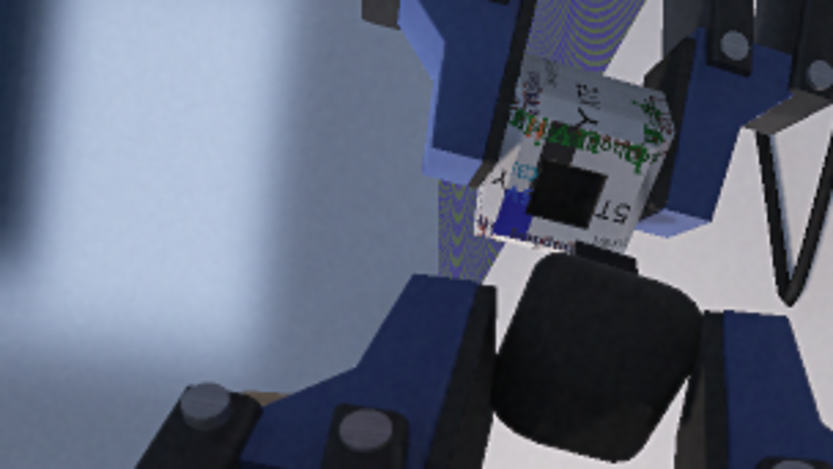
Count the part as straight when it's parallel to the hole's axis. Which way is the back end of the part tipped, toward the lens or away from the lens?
Away from the lens
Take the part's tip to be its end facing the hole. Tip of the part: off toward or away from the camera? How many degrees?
Toward, 2.5°
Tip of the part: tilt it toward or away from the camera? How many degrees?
Away, 2.5°
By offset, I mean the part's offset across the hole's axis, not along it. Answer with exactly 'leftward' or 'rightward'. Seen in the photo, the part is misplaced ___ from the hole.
rightward
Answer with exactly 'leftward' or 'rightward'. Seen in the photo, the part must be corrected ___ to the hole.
leftward
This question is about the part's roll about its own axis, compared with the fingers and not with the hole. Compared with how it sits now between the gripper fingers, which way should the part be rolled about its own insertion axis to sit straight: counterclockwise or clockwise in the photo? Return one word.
counterclockwise
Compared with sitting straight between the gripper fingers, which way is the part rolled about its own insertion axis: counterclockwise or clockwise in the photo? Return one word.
clockwise
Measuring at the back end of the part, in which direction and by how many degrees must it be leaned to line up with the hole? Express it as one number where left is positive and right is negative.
-4.0°
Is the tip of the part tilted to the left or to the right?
The tip is tilted to the right.
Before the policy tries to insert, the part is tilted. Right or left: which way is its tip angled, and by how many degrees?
Right, 4.0 degrees
